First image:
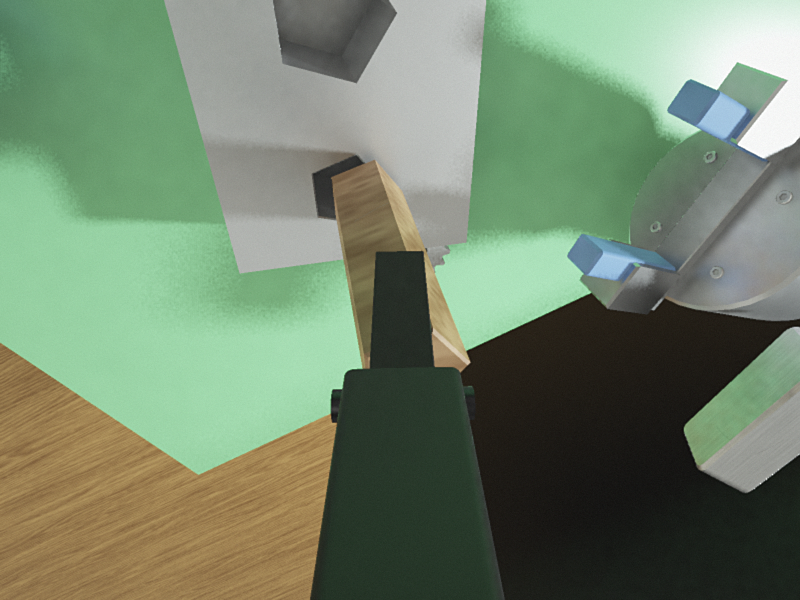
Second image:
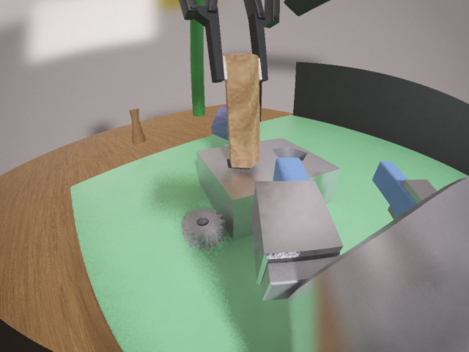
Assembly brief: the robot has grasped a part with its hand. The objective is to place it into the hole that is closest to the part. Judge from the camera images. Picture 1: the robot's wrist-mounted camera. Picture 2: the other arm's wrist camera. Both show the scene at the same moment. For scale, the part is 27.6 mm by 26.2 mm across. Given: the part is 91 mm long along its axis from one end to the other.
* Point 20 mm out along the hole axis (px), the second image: (241, 142)
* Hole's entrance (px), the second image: (240, 162)
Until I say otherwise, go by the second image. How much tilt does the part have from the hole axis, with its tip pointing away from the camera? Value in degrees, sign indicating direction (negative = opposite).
-0.6
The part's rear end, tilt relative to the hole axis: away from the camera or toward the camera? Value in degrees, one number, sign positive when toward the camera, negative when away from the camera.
-0.6
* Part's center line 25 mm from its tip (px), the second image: (242, 135)
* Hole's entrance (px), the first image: (347, 192)
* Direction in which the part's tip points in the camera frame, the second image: [0.05, 0.88, 0.47]
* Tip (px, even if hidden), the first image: (364, 193)
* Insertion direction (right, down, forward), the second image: [0.00, 0.87, 0.49]
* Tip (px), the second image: (243, 162)
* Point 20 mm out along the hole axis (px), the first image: (355, 217)
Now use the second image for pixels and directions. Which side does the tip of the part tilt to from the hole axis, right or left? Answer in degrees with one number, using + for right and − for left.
2.6
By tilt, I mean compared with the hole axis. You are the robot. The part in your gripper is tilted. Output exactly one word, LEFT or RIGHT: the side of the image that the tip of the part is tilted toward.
RIGHT
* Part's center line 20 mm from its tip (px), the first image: (372, 221)
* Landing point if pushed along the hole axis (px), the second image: (243, 165)
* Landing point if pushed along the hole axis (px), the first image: (363, 190)
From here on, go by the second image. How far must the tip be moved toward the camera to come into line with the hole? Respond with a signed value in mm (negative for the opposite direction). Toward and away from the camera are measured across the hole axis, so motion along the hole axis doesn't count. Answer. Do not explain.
-5.5
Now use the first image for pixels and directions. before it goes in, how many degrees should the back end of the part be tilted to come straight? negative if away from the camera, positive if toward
+1.6°
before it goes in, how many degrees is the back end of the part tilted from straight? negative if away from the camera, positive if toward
-1.6°
